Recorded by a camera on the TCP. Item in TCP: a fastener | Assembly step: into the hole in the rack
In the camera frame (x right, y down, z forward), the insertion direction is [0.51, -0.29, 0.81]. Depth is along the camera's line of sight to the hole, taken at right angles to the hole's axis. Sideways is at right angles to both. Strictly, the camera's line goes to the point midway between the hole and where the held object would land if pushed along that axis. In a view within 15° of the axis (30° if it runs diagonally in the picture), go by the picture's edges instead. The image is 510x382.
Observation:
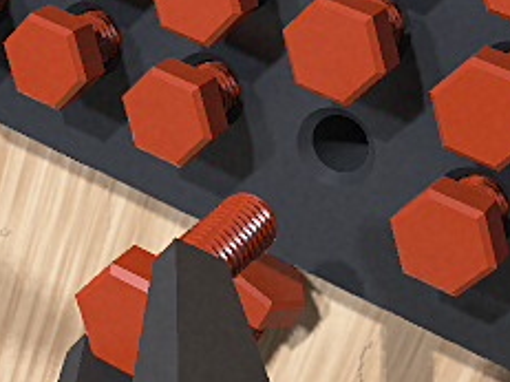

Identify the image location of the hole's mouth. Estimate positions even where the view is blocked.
[335, 147]

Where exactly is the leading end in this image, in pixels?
[249, 221]

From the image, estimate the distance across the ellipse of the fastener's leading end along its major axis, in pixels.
63

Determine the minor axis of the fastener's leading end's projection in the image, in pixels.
49

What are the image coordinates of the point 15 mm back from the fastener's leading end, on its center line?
[189, 272]

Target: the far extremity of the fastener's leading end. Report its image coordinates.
[230, 236]

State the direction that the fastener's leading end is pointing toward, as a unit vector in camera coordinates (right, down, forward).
[0.51, -0.31, 0.80]

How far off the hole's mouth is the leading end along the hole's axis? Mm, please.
24 mm

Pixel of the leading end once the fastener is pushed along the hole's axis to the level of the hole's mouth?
[330, 155]

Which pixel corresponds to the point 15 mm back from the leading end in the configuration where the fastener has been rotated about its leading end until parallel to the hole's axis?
[190, 269]

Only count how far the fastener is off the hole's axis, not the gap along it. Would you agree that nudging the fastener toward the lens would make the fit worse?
No
